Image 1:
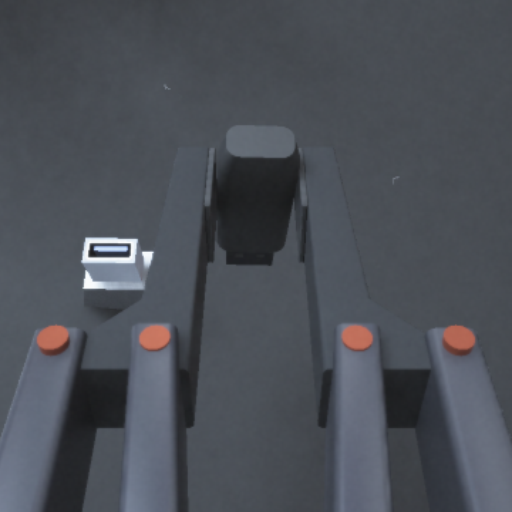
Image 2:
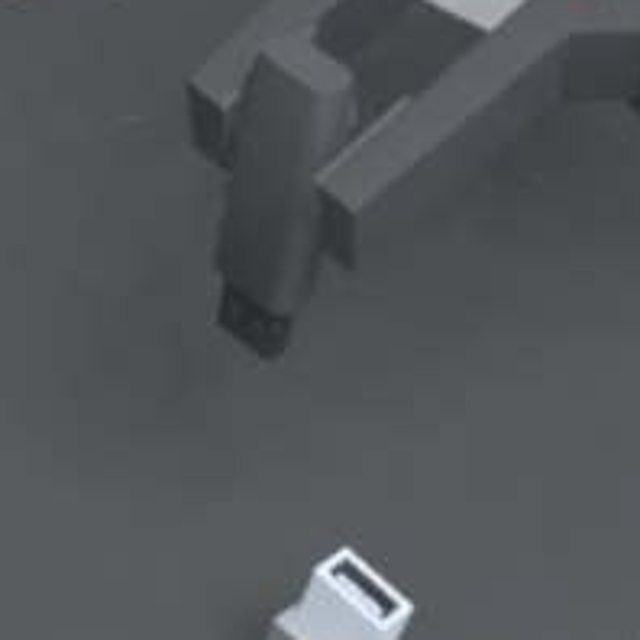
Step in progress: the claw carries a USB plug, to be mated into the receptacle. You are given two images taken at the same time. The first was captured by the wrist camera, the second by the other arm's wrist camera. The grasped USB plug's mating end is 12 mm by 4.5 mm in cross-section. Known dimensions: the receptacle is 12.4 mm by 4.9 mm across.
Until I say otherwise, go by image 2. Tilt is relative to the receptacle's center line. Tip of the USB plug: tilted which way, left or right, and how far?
4° to the right
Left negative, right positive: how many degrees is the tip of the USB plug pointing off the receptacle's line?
4°
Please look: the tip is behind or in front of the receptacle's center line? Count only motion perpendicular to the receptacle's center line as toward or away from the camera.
behind
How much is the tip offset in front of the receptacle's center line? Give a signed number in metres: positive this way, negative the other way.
-0.028
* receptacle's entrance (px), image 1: (109, 250)
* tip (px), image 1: (248, 257)
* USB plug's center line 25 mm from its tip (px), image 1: (253, 209)
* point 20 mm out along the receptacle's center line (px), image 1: (95, 218)
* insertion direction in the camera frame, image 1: [0.00, 0.48, 0.87]
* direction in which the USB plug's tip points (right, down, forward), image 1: [-0.05, 0.52, 0.85]
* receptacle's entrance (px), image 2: (364, 588)
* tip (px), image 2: (251, 337)
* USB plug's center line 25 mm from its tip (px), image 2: (276, 215)
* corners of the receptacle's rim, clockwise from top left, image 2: (327, 571), (346, 557), (401, 606), (382, 620)
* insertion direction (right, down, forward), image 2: [-0.22, 0.55, 0.81]
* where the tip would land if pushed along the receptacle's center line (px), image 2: (229, 411)
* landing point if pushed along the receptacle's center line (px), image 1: (249, 282)
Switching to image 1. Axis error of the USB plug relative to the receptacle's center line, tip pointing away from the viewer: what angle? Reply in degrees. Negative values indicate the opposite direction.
-1
